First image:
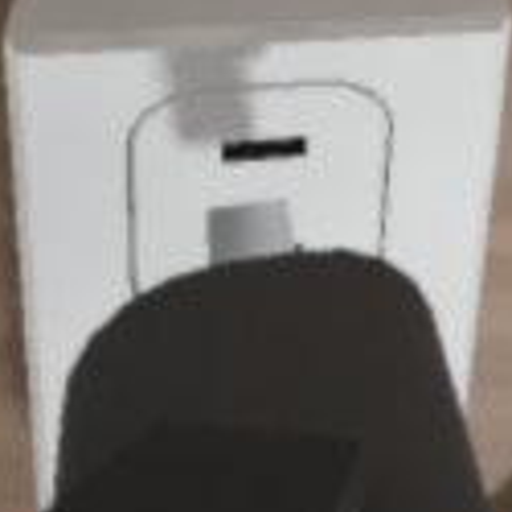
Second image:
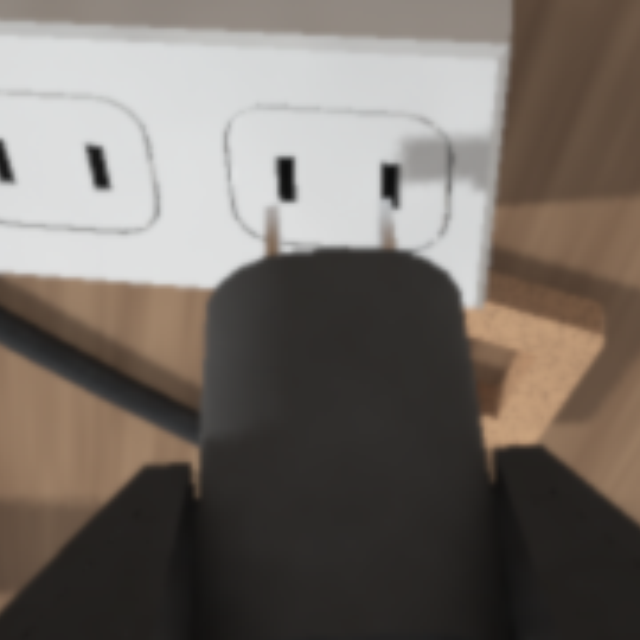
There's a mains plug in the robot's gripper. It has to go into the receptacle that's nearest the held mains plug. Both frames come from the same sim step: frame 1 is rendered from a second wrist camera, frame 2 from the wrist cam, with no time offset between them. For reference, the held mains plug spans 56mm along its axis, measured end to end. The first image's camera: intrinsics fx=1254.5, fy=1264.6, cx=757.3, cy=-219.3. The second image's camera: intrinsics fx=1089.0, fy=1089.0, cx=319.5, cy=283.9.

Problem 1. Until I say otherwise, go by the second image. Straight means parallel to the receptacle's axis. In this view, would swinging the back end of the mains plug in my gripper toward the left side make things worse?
No

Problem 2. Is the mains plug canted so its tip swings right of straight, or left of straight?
Left

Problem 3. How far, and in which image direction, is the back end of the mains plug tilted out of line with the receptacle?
10° to the right

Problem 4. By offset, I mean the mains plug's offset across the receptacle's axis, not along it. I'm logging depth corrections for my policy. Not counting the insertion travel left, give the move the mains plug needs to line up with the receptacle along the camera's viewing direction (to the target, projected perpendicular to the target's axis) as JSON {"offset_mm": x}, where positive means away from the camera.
{"offset_mm": 1.2}

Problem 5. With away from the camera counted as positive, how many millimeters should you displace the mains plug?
1.2 mm

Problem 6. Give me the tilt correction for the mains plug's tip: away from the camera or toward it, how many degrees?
Away from the camera, 2°

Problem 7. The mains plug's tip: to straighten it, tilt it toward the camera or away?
Away, by 2°.
